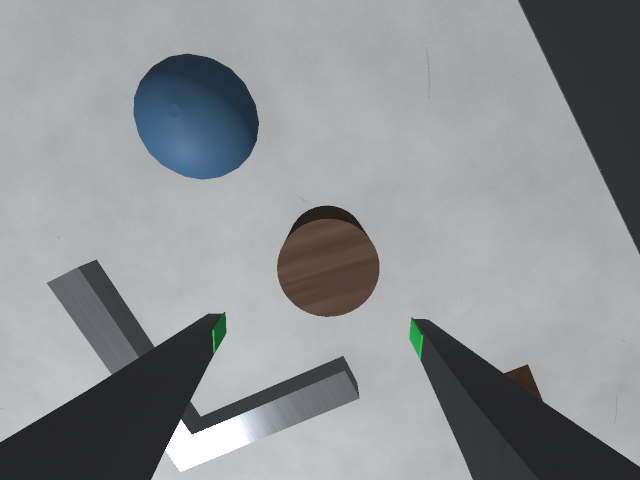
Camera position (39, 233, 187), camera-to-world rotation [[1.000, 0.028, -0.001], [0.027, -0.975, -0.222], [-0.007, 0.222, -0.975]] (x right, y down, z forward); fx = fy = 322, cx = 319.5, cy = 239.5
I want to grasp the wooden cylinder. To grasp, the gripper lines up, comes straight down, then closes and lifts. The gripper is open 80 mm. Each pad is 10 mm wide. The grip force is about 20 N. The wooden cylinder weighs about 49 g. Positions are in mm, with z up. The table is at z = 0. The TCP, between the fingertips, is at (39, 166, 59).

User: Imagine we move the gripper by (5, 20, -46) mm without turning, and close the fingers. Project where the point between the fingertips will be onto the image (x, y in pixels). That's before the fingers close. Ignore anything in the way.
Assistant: (329, 253)

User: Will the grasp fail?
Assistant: No.

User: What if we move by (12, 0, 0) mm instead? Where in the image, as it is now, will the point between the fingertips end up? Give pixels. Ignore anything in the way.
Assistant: (346, 326)

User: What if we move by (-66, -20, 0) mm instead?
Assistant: (168, 361)

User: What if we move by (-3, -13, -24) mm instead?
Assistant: (312, 325)

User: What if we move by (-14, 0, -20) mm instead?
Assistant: (289, 305)

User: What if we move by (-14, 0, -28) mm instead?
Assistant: (292, 298)

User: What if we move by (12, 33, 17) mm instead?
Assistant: (353, 264)

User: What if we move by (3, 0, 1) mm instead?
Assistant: (325, 326)
